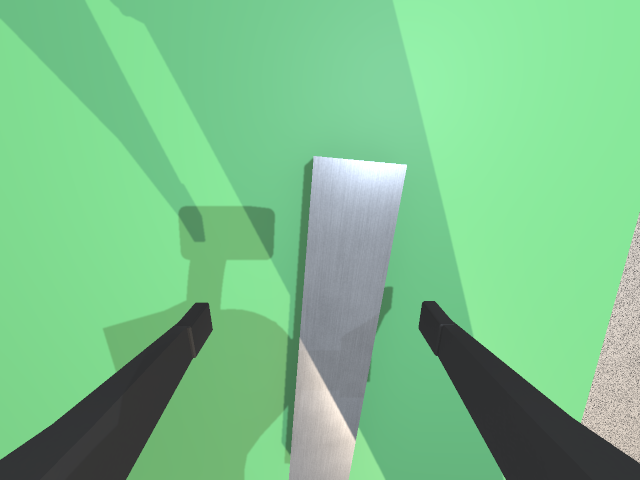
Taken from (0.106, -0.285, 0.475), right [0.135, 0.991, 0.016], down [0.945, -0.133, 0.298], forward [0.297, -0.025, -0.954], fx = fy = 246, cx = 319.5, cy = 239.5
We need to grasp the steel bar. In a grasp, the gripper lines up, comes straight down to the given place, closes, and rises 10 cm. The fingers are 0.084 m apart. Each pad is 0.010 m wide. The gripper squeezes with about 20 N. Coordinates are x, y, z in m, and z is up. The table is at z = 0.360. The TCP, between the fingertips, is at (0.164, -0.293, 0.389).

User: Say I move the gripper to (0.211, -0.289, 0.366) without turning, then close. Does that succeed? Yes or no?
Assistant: Yes

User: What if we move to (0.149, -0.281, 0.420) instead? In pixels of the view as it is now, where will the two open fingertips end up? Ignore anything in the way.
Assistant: (193, 332) and (509, 329)

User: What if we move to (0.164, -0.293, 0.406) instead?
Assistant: (192, 344) and (438, 342)
